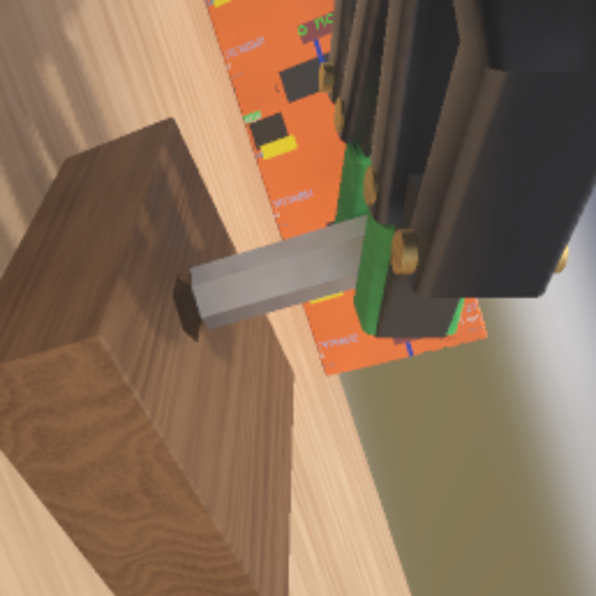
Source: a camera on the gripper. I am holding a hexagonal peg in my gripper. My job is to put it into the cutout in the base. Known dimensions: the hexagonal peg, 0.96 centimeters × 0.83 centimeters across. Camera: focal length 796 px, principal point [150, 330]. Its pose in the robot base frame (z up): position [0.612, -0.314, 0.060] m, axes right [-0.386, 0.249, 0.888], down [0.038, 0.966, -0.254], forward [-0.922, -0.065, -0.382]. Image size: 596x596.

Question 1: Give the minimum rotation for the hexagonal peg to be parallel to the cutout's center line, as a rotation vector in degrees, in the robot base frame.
[-1, 9, 0]

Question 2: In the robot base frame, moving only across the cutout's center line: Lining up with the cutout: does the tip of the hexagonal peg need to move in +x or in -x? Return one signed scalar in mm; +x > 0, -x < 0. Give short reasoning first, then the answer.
Move down in the image ≈ 0.9 mm, along [-0.09, 1.00, 0.00]
Move away from the camera ≈ -4.2 mm, along [-1.00, -0.09, 0.00]
x: 0.9 × -0.09 + -4.2 × -1.0 = 4.1 mm
Final answer: 4.1

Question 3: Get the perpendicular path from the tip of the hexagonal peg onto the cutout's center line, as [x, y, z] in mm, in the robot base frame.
[4.1, 1.3, 0.0]

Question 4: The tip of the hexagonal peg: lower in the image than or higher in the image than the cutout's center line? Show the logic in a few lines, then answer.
Tip at [200, 298], cutout at [187, 308]
Gap along the axis ≈ 0.9 mm
Pushed straight in, it lands at [195, 300]
Its miss has a component of 6.1 px up in the image
Scale that way ≈ 6.82 px/mm
Offset = 6.1 / 6.82 = 0.9 mm
Final answer: higher

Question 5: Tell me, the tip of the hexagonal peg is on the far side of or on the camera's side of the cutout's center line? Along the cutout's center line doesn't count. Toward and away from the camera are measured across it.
far side

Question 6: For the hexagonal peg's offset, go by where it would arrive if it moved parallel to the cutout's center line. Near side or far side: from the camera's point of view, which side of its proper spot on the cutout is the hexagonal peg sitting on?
Far side

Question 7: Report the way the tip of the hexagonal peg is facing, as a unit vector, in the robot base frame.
[0.16, 0.01, -0.99]

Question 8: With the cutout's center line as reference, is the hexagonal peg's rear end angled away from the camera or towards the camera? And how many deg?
away, 9 deg

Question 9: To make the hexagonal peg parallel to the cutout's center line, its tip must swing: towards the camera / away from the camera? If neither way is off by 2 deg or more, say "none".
away
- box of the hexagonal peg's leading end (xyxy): [191, 269, 209, 328]
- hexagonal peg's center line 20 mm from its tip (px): [333, 259]
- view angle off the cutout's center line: 71 deg
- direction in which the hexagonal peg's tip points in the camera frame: [-0.94, 0.27, 0.23]
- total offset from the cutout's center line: 4.3 mm
